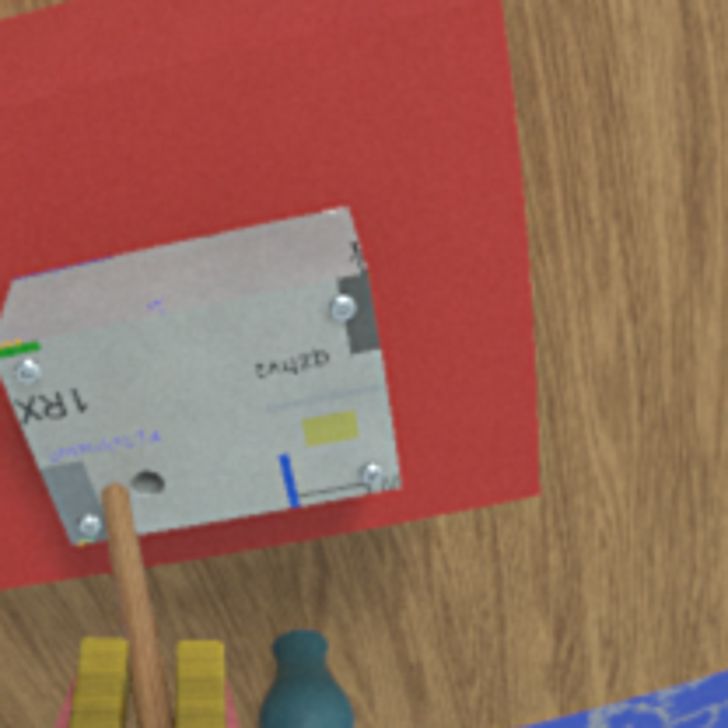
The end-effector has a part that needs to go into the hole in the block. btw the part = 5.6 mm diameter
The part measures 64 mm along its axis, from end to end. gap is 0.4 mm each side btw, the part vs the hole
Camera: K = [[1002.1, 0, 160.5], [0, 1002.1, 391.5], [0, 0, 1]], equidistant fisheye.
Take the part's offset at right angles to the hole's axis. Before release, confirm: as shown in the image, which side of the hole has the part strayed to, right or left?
Left
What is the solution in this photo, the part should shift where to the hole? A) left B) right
B
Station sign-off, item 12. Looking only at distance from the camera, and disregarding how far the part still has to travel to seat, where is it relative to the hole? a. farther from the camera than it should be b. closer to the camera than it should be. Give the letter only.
a
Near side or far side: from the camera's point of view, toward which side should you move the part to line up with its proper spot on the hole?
Near side
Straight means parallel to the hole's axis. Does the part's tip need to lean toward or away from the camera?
It needs to lean toward the camera.
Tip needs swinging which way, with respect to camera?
Toward the camera.
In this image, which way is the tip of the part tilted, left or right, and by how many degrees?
Left, 9 degrees
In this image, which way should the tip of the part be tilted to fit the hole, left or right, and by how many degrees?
Right, 9 degrees
